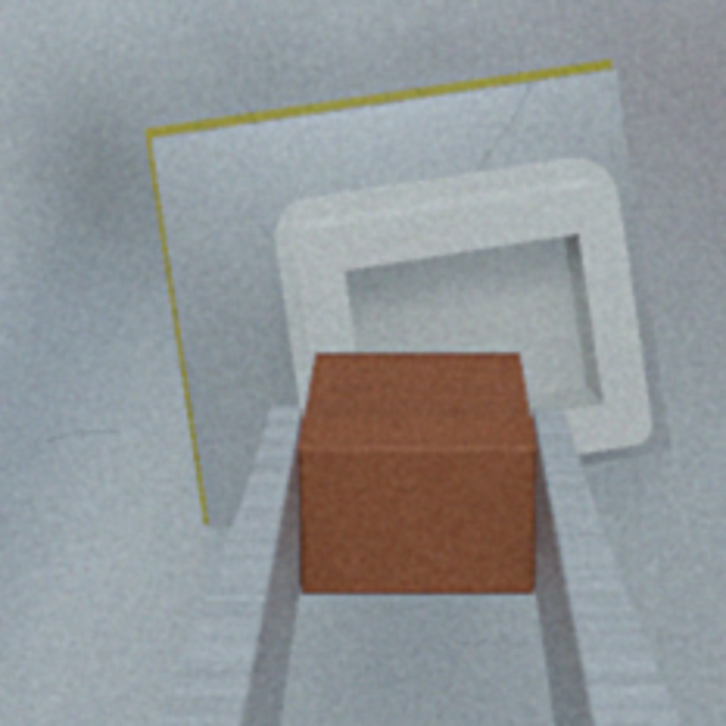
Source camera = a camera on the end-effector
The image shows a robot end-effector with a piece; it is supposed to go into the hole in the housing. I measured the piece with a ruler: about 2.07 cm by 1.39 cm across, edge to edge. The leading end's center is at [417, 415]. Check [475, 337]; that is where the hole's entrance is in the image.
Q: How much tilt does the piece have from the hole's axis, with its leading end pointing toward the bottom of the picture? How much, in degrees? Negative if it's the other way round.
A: -11

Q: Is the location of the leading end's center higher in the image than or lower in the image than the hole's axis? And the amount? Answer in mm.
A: lower, 6.8 mm

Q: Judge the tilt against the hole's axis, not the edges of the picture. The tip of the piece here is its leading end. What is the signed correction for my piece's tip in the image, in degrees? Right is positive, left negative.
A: -5°

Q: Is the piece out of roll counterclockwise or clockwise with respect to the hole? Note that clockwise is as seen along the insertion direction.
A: clockwise

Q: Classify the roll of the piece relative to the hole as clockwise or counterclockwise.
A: clockwise

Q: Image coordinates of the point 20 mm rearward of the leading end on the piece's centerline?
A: [417, 503]

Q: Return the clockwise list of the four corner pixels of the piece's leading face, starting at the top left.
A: [315, 350], [519, 350], [518, 478], [316, 478]

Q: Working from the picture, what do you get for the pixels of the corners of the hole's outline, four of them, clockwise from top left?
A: [344, 270], [578, 233], [603, 404], [370, 443]

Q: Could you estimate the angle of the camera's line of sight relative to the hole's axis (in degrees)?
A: 12°

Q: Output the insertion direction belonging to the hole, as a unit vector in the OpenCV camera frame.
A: [-0.09, 0.00, 1.00]

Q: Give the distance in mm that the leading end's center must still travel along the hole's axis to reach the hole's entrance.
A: Hard to tell when looking along the axis: probably 3 to 21 mm. A side view would help.

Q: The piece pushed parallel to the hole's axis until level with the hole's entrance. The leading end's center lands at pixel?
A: [412, 402]

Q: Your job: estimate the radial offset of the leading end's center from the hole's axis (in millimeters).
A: 9.5 mm
